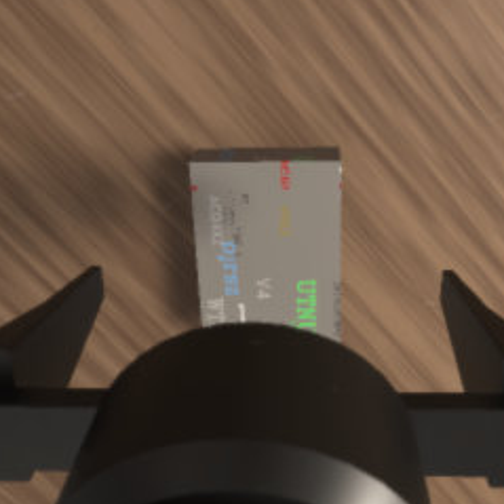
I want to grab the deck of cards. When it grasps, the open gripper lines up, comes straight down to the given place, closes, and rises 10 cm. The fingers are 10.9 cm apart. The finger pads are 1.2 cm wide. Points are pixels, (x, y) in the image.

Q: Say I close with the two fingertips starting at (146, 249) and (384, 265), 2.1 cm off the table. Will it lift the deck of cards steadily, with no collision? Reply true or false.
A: false
